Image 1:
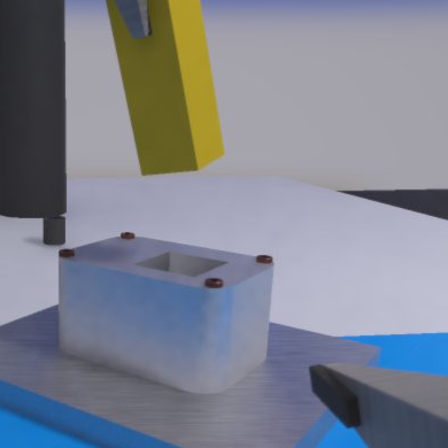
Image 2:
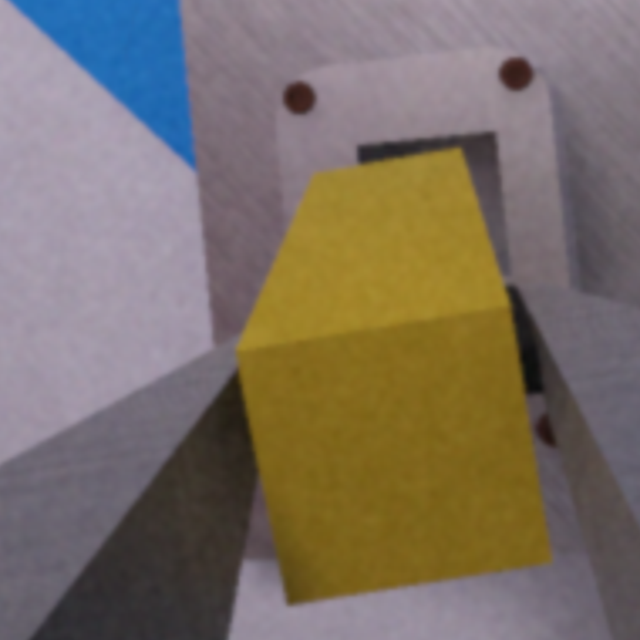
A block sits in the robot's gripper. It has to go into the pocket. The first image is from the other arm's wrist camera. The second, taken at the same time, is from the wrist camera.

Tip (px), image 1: (183, 165)
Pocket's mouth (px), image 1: (181, 263)
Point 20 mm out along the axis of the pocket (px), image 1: (183, 210)
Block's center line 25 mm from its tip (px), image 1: (170, 93)
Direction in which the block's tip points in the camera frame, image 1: [0.21, 0.92, 0.33]
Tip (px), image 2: (399, 232)
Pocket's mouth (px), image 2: (432, 209)
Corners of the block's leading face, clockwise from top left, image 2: (313, 173), (460, 147), (485, 290), (340, 315)
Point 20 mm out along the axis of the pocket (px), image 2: (411, 220)
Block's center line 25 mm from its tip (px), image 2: (399, 281)
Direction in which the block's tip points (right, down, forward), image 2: [0.00, -0.13, 0.99]
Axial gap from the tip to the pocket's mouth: 37 mm
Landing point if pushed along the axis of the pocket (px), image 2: (440, 209)
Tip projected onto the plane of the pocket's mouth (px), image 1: (179, 264)
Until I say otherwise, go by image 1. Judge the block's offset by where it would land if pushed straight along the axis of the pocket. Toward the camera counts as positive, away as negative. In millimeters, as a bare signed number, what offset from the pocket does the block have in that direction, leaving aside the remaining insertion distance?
1
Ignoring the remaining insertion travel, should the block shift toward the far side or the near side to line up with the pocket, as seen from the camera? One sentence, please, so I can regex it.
It should shift toward the far side.
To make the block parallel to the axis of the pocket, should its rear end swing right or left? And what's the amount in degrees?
13° right
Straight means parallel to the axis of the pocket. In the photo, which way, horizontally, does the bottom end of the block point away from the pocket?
Right
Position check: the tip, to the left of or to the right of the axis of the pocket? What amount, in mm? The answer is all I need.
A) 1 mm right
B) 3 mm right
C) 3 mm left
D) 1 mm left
D
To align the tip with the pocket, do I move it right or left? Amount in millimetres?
1 mm right
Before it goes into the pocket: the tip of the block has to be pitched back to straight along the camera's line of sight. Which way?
Toward the lens
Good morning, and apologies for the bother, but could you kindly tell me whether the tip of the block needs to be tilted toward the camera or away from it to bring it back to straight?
Toward
